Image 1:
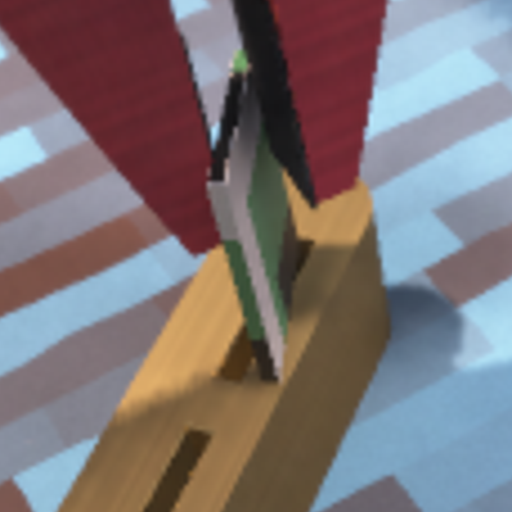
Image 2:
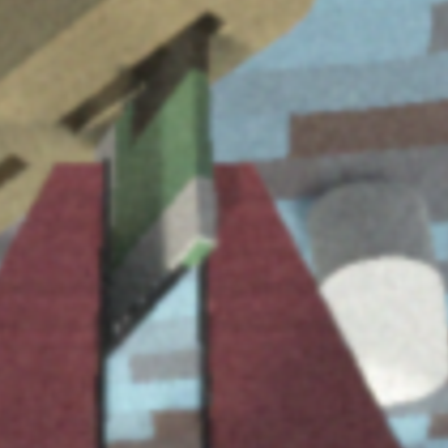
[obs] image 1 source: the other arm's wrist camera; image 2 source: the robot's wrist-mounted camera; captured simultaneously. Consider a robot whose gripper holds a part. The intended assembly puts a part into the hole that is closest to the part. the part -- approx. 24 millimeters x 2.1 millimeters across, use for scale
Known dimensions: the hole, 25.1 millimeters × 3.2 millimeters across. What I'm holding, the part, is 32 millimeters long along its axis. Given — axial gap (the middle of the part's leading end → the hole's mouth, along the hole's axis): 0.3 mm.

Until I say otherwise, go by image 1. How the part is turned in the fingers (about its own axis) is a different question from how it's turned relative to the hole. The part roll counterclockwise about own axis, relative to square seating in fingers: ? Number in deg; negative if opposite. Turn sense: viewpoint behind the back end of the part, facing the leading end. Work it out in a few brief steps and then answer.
Across its leading end, its midline runs from (273, 312) to (290, 311)
Square in the fingers, that would run from (274, 315) to (289, 308)
So it's rolled about 29° clockwise
Answer: -29
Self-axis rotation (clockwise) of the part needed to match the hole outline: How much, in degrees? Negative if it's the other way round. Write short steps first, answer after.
Across its leading end, its midline runs from (273, 312) to (290, 311)
Matched to the hole, that would run from (274, 310) to (289, 313)
So it's rolled about 16° counterclockwise
Answer: 16
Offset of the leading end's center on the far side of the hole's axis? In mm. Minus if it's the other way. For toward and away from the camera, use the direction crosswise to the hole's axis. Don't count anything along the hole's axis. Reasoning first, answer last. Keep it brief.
Image 1: leading end at (282, 311), hole at (267, 304)
Image 2: leading end at (147, 92), hole at (139, 75)
Let g be the gap along the axis, d the offset away from image 1's camera, and s the offset to the right in image 1
s ≈ 1.6 mm
In image 1 it looks -1.3 mm out along the axis: 0.71 g + 0.71 d = -1.3
In image 2 it looks 2.0 mm out along the axis: 0.7 g - 0.69 d + 0.19 s = 2.0
Solving: g = 0.3 mm, d = -2.1 mm
Answer: -2.1
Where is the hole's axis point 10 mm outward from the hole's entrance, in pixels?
(255, 246)
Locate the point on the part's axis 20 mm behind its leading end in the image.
(250, 192)
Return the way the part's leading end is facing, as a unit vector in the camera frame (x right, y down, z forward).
[0.15, 0.76, 0.64]
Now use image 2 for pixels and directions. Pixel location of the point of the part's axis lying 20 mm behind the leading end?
(147, 219)
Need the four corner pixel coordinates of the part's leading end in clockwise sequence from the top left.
(191, 22), (207, 29), (108, 156), (93, 151)
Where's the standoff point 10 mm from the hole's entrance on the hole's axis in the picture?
(141, 138)
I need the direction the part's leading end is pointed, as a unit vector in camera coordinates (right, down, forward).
[0.00, -0.70, 0.71]
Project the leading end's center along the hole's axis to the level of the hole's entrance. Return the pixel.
(147, 90)
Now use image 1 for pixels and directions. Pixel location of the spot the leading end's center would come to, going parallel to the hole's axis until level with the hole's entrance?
(282, 313)
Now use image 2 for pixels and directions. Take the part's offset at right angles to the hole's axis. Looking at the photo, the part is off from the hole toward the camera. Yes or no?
No
